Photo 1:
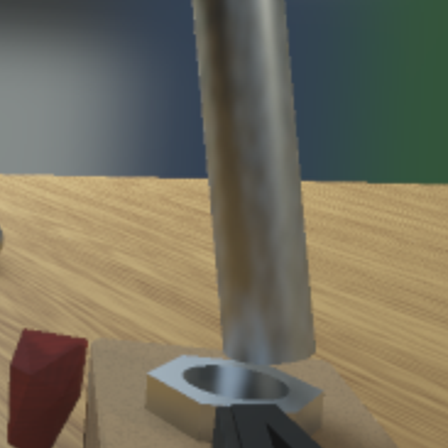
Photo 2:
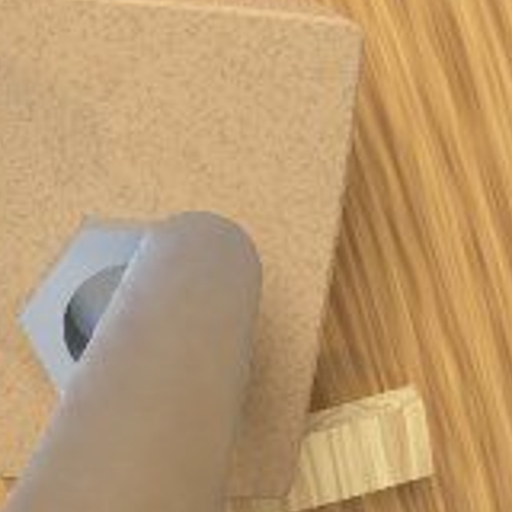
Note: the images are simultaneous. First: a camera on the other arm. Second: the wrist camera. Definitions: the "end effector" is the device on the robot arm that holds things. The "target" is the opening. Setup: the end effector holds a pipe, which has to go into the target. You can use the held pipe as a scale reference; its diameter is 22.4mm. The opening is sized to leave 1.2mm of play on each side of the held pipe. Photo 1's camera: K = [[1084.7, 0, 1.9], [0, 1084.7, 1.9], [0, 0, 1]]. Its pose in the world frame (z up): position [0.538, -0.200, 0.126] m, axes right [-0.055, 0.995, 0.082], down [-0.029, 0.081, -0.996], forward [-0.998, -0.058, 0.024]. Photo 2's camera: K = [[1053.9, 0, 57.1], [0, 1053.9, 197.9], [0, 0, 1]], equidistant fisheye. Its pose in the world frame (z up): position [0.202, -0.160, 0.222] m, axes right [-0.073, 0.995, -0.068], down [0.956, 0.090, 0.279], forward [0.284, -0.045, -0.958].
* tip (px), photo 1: [269, 350]
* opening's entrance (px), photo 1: [235, 382]
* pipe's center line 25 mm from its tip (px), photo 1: [260, 249]
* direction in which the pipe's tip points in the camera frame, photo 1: [0.08, 1.00, -0.03]
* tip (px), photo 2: [197, 273]
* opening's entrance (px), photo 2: [132, 328]
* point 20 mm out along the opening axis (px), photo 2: [131, 377]
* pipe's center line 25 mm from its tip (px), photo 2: [179, 328]
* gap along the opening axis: 4.6 mm
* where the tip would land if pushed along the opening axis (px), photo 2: [196, 264]
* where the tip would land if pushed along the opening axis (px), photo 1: [267, 368]

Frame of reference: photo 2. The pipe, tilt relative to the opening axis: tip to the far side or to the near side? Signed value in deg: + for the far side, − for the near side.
+1

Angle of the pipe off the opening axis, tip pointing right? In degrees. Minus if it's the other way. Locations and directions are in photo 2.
+9

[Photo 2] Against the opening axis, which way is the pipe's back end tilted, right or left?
left

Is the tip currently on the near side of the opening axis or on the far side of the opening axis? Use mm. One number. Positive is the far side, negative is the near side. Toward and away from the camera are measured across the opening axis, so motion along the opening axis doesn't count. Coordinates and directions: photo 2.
-11.4

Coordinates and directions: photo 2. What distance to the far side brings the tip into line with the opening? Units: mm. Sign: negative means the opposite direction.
+11.4

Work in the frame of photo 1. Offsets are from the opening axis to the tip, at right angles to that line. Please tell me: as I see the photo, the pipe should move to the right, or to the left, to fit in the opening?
To the left
